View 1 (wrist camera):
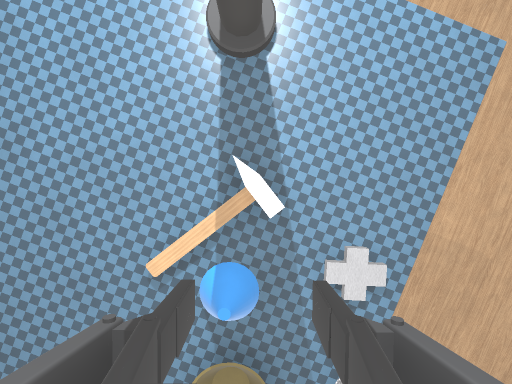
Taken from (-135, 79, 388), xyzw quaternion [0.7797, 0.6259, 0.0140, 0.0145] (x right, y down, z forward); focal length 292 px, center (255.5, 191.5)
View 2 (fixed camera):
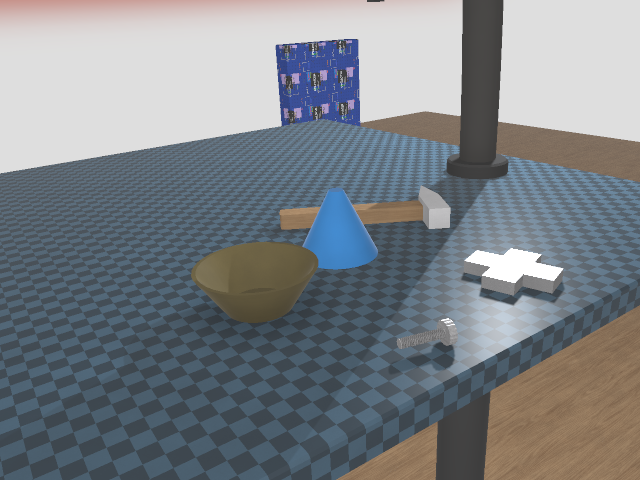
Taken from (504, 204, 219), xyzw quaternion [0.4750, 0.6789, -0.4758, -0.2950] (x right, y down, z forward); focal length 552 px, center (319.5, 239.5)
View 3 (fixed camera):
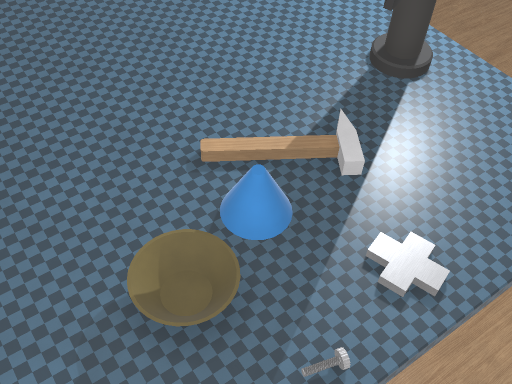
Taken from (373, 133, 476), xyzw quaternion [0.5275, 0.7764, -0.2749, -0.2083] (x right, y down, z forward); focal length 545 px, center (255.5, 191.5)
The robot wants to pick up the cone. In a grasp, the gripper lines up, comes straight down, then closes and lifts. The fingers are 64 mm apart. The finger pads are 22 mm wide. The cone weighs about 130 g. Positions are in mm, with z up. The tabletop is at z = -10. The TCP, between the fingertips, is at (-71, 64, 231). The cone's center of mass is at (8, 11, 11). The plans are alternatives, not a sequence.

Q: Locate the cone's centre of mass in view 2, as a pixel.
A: (337, 234)

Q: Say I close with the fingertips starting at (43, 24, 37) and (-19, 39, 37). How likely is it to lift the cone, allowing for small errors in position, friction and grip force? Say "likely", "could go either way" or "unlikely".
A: unlikely

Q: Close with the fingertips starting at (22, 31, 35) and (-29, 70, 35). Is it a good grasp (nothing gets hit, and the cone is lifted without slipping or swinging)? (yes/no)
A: no
